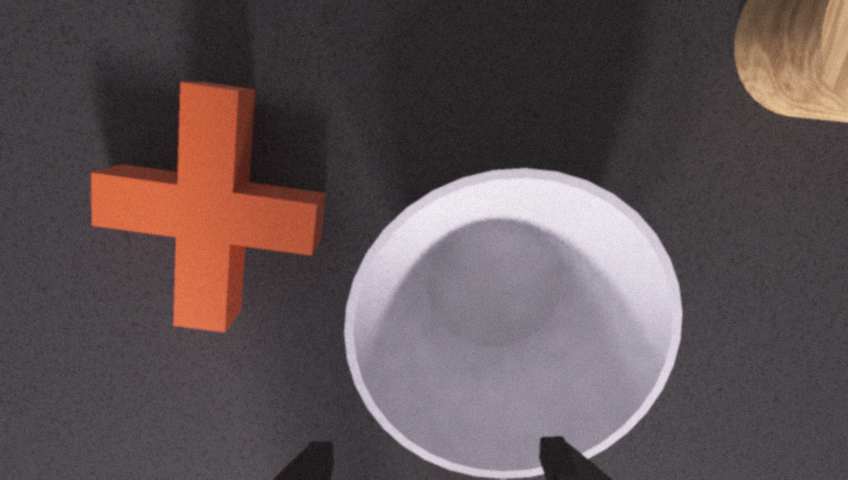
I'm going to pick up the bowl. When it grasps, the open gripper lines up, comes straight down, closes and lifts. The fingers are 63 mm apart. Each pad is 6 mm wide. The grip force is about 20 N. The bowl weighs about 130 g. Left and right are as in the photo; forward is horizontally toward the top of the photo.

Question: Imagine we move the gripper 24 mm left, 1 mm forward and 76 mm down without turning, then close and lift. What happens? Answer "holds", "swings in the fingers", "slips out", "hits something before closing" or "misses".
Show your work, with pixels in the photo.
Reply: Open fingertips: (302, 339) and (447, 336)
Their height above the table: 34 mm
Way in: clear.
The fingers overlap it by 25 mm from their tips.
Width at the pads: 16 mm
Once gripped, the pads press on it about 20° from head-on.
Weight: about 130 g
Center of mass: (501, 304), 57 mm horizontally from the middle of where it's gripped
That's more twist than the pads can resist.
Answer: swings in the fingers
